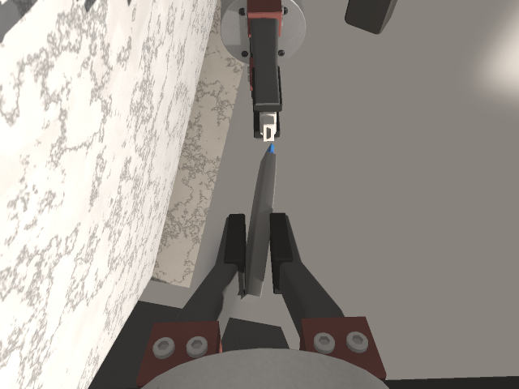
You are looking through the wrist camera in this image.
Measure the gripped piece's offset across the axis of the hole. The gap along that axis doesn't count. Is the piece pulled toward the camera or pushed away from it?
pulled
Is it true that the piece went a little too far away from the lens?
No
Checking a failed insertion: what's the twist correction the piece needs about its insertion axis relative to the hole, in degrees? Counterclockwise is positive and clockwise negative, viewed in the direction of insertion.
21°
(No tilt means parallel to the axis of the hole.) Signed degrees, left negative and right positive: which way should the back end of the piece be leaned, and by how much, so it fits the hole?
+8°
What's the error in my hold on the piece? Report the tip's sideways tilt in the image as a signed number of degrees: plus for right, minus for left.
8°
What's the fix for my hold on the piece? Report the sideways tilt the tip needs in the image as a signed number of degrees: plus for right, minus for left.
-8°
